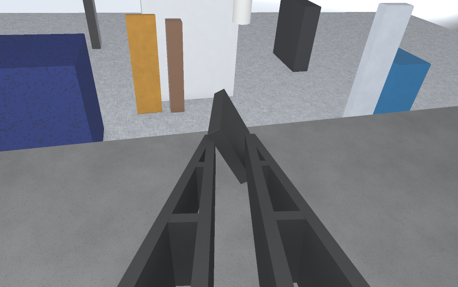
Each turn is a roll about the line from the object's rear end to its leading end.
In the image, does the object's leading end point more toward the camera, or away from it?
away

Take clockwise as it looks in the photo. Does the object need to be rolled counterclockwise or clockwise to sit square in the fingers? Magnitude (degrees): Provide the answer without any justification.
clockwise, 28°

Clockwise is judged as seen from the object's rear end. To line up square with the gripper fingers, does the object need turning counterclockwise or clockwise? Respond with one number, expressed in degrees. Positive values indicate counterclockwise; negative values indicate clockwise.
-28

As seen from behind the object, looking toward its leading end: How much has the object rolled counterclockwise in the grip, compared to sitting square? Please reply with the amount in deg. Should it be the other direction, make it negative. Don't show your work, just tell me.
+28

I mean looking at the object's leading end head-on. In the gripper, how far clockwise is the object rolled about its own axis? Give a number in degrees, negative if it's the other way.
+28
